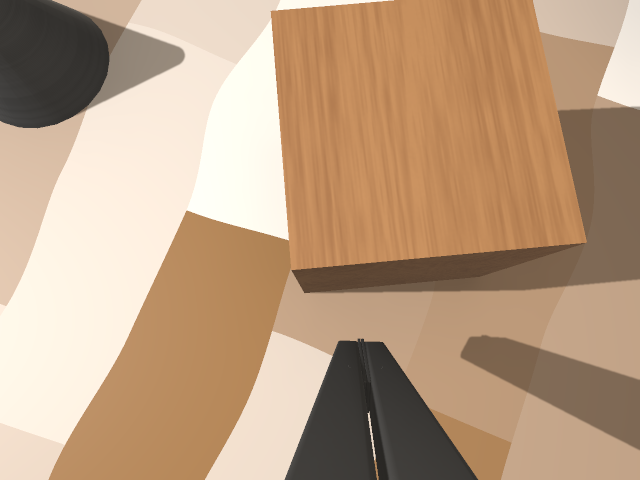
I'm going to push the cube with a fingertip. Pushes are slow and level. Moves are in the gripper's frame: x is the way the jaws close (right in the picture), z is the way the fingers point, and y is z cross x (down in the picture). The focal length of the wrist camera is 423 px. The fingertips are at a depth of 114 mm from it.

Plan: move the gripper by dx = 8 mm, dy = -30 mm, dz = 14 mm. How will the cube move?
It slides along with almost no turn.
